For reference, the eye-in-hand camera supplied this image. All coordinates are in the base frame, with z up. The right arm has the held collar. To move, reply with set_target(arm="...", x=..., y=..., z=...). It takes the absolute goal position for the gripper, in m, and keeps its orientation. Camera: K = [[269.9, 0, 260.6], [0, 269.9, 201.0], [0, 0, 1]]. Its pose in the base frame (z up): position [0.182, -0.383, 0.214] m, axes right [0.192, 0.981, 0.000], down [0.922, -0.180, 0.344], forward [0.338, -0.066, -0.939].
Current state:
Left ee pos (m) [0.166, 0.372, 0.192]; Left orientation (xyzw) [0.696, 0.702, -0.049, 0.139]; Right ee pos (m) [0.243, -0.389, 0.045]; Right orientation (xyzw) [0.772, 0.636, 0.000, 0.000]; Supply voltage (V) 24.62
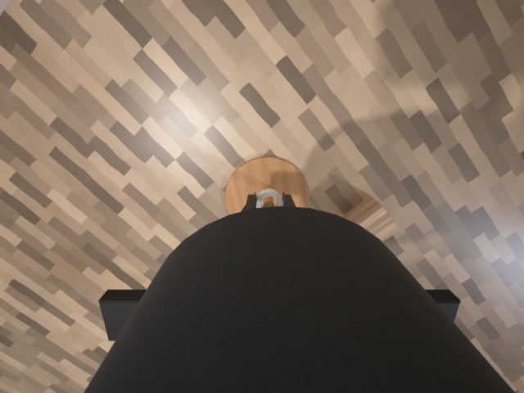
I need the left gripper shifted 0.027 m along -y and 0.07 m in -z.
set_target(arm="left", x=0.166, y=0.345, z=0.122)
